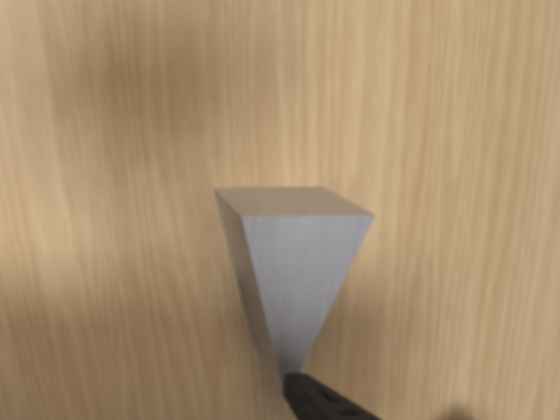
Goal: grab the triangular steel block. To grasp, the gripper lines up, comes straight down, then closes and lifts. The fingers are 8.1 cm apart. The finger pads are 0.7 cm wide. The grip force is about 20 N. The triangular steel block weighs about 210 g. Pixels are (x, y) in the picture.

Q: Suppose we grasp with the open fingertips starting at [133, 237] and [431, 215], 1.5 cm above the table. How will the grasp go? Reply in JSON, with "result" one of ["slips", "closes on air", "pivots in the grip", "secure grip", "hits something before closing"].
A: {"result": "secure grip"}
